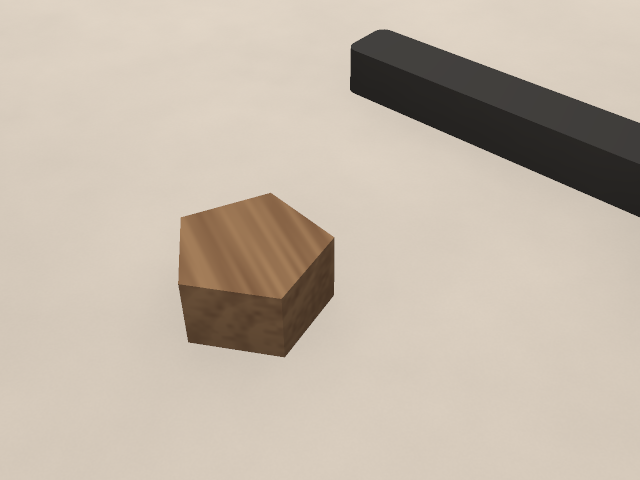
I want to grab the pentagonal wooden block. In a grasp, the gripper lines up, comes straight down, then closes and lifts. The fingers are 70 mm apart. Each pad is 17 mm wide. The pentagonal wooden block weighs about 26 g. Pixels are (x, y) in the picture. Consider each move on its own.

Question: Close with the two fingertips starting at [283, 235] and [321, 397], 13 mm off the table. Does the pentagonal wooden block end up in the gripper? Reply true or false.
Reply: false

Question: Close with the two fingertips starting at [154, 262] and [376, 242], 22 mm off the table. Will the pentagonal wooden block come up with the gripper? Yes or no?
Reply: Yes

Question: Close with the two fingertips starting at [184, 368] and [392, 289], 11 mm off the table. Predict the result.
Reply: It slips out as the fingers close.

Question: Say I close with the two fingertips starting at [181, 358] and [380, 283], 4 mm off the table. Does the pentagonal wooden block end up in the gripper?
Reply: Yes

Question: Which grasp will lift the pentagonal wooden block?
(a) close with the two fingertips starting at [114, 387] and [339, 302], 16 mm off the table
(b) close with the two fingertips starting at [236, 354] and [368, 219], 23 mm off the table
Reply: (b)

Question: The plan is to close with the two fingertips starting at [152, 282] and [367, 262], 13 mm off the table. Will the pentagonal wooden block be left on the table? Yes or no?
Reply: No

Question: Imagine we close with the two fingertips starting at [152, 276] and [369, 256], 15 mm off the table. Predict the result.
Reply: It's held firmly, and lifts cleanly.

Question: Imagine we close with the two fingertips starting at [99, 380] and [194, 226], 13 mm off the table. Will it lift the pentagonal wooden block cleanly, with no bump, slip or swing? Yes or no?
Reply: No

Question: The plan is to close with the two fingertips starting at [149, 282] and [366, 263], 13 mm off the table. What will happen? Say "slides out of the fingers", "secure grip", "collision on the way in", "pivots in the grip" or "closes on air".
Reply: secure grip
